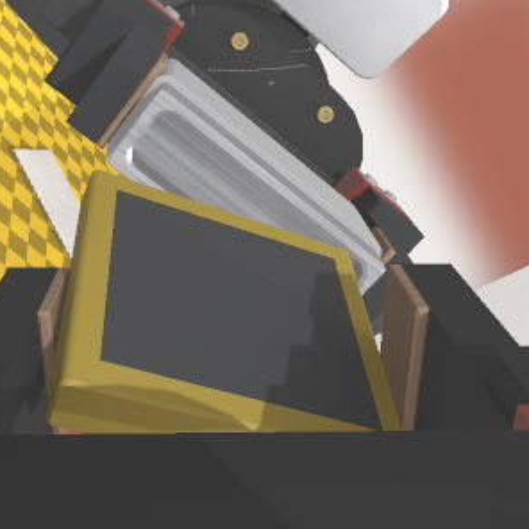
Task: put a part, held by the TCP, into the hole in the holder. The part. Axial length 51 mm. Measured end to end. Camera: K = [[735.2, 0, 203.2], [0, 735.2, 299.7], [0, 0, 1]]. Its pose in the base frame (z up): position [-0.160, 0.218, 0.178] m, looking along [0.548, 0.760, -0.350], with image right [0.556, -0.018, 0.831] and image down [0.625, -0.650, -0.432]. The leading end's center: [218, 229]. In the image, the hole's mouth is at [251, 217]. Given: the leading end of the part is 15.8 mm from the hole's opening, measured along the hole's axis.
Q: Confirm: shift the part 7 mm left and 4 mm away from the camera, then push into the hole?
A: No. That move goes the wrong way. Tilt the part's tail end 16° toward the camera, pivoting on its leading end. Roll it 17° clockwise, as seen from its tail end. Move the part 7 mm right and 4 mm away from the camera. Then guide it straight in.
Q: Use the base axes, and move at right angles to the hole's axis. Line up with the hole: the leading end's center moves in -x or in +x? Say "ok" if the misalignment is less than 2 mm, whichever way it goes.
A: +x
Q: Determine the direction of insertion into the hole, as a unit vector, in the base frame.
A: [0.24, 0.96, -0.14]
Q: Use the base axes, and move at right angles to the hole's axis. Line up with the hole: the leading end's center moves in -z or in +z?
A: +z
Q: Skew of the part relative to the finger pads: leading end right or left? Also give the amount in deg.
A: Left, 2°
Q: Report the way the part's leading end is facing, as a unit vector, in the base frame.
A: [-0.01, 1.00, -0.02]
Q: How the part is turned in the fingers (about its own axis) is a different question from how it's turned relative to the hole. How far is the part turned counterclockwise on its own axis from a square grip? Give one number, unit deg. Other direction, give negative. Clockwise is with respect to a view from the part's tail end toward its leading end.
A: -23
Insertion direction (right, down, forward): [0.00, -0.41, 0.91]
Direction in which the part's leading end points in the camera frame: [-0.04, -0.65, 0.76]
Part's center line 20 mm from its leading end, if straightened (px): [221, 268]
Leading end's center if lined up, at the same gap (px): [256, 243]
